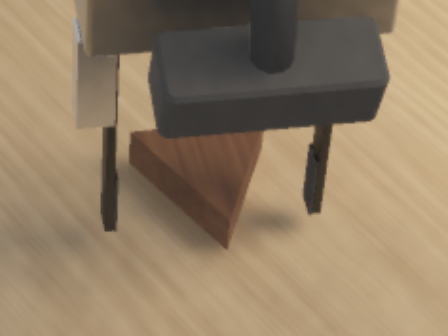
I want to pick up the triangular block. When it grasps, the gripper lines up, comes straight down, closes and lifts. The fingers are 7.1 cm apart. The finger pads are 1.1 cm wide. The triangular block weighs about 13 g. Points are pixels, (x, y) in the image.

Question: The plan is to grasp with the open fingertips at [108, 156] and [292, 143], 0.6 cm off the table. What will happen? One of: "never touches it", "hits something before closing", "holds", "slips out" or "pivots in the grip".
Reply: holds
